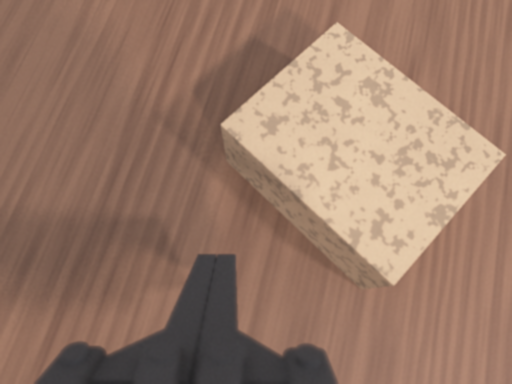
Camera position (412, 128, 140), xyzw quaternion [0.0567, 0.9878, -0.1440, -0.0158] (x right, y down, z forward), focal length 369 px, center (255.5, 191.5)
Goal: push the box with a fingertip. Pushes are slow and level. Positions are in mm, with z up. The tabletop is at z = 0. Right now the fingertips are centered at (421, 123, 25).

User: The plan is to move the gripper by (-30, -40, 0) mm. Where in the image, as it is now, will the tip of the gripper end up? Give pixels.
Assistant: (295, 154)

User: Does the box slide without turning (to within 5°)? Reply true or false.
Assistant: false
